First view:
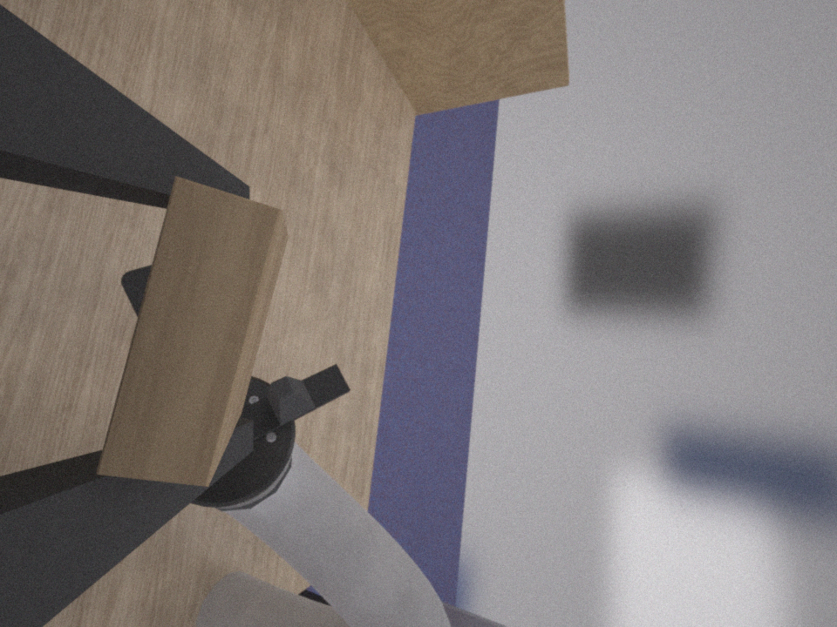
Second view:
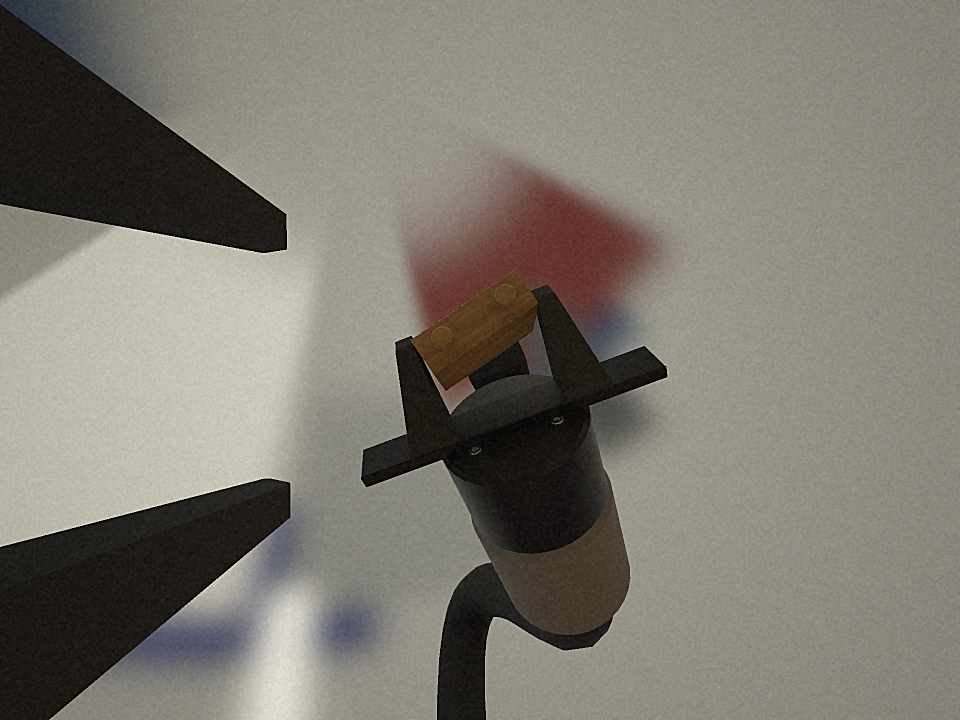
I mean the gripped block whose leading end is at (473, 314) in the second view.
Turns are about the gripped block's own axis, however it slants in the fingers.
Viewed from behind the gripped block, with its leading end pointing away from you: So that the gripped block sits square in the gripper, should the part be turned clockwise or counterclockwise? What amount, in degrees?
15 degrees counterclockwise
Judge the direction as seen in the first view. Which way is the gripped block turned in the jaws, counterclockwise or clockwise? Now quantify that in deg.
15 degrees clockwise
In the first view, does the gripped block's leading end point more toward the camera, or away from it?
Away
